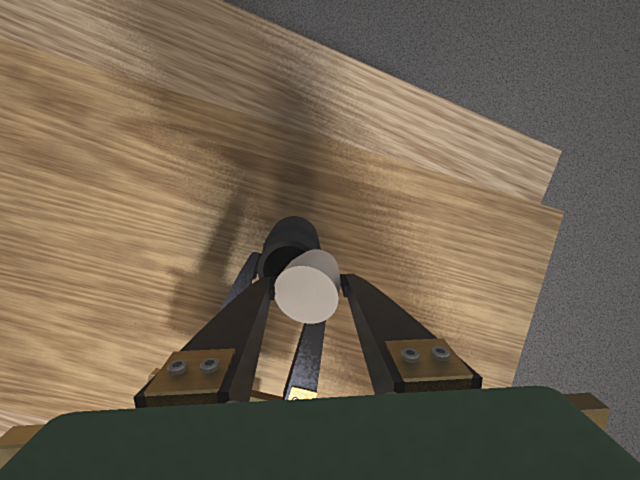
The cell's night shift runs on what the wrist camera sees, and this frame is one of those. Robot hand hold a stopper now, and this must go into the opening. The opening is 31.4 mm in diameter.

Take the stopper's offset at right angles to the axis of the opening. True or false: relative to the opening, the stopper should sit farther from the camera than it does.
True
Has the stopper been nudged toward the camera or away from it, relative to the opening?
Toward it
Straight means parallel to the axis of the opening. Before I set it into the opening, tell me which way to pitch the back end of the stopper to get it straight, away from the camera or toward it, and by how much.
Toward the camera by 11°
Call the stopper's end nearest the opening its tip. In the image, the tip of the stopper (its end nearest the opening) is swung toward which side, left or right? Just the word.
right
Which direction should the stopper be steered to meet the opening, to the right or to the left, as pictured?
It should be steered to the left.
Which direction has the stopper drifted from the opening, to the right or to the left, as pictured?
It has drifted to the right.
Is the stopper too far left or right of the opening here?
right
